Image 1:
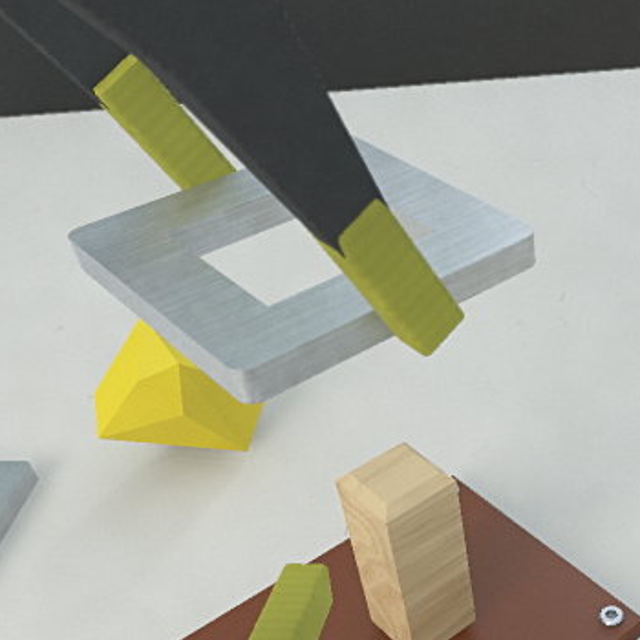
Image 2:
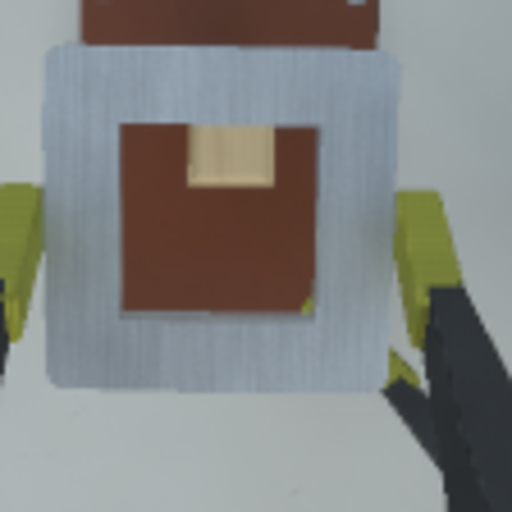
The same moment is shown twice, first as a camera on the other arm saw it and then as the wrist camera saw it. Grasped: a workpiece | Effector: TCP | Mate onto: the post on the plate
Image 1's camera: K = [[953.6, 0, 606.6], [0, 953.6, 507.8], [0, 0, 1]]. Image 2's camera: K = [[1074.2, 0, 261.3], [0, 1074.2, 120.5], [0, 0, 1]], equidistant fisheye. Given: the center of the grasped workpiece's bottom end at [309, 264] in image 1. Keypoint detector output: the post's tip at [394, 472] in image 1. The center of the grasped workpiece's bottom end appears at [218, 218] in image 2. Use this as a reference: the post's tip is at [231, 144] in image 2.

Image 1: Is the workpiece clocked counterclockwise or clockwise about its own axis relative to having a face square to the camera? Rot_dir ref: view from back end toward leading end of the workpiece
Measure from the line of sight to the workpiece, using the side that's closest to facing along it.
counterclockwise
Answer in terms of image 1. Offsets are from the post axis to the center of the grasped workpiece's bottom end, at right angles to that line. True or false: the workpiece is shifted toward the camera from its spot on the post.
True
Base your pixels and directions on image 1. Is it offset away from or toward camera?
Toward
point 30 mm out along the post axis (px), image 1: [365, 333]
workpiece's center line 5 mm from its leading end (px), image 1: [302, 234]
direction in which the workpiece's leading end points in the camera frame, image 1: [0.00, 0.71, 0.70]
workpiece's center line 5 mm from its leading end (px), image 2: [218, 224]
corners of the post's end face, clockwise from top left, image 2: [199, 111], [264, 112], [263, 176], [198, 175]
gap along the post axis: 44 mm
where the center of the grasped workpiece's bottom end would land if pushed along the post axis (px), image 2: [221, 176]
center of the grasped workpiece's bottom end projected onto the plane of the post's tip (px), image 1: [361, 483]
